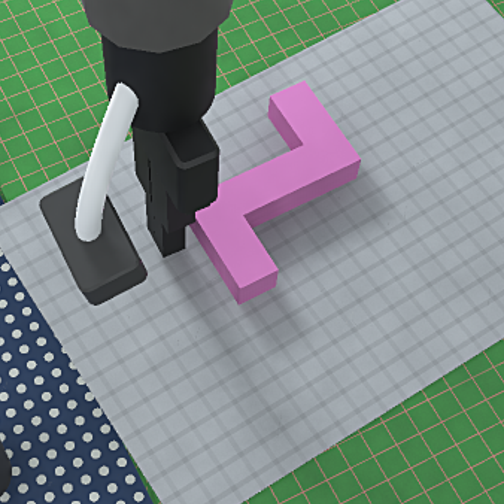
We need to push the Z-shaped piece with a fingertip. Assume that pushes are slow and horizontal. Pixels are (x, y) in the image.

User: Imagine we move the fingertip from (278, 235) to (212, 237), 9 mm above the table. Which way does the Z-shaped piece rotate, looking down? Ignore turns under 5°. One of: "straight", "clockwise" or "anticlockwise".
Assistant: clockwise
